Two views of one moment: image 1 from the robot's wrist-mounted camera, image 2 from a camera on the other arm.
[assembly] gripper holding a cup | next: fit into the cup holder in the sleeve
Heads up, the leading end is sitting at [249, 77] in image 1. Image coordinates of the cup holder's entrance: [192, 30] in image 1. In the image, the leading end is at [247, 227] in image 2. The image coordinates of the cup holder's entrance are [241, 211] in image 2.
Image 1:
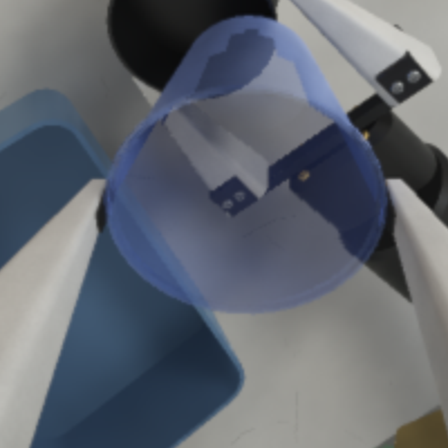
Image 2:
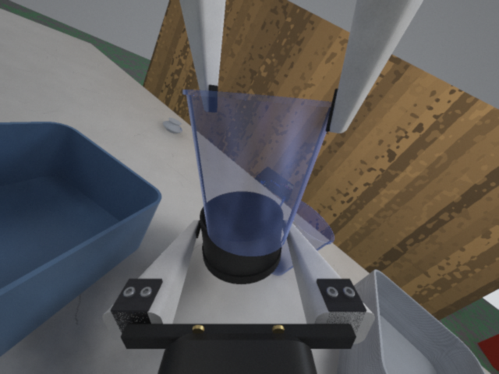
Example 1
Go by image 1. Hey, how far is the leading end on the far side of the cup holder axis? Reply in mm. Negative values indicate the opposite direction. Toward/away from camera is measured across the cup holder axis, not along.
15
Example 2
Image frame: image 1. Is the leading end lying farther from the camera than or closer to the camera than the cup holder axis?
Farther
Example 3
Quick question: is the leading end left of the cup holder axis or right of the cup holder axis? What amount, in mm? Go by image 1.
24 mm right
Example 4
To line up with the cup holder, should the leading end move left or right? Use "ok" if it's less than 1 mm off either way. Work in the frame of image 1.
Left
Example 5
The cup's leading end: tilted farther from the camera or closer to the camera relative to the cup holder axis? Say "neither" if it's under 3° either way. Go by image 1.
Farther
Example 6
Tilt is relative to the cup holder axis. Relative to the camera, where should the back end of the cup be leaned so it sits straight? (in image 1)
Away from the camera
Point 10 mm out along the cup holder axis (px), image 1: [190, 43]
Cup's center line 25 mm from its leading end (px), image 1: [248, 109]
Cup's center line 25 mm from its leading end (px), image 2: [250, 194]
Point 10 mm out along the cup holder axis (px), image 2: [241, 201]
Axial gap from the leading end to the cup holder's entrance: 7 mm
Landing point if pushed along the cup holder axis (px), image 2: [247, 236]
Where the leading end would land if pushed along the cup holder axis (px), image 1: [249, 68]
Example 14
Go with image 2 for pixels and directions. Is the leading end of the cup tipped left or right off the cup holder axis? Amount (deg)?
5° left
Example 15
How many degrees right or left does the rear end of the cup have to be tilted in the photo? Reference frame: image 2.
5° left.
